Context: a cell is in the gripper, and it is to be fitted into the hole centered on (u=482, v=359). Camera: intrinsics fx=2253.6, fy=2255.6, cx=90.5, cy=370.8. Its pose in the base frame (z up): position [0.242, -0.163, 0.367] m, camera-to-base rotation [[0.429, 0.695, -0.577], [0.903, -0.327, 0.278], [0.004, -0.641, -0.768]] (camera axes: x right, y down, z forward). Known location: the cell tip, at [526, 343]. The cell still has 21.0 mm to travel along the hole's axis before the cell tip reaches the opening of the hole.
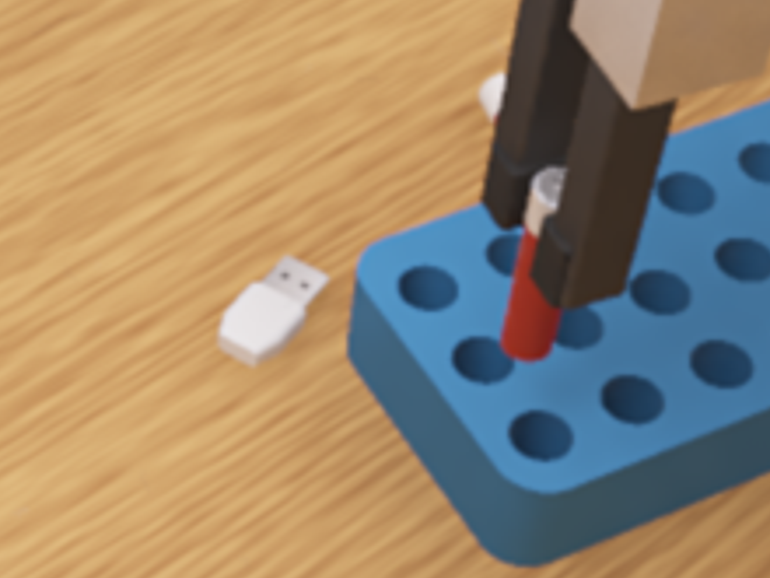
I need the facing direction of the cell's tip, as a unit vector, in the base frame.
[0.00, 0.00, -1.00]

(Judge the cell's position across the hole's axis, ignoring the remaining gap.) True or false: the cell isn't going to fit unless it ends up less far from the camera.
False

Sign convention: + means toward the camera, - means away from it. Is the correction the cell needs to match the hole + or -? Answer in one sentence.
The correction is -.

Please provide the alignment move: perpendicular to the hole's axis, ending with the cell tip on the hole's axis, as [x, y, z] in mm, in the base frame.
[-13.9, 1.9, 0.0]

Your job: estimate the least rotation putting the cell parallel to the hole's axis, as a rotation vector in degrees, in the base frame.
[0, 0, 0]

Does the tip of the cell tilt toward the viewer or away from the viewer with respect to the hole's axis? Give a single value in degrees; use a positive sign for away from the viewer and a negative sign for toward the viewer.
0.0

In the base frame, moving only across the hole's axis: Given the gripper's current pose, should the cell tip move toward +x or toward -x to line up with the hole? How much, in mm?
-x, 14 mm
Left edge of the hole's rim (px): [451, 353]
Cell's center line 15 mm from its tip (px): [538, 292]
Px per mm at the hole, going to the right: 4.8
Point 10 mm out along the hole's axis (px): [489, 328]
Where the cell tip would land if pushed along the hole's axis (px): [510, 409]
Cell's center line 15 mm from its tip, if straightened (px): [538, 292]
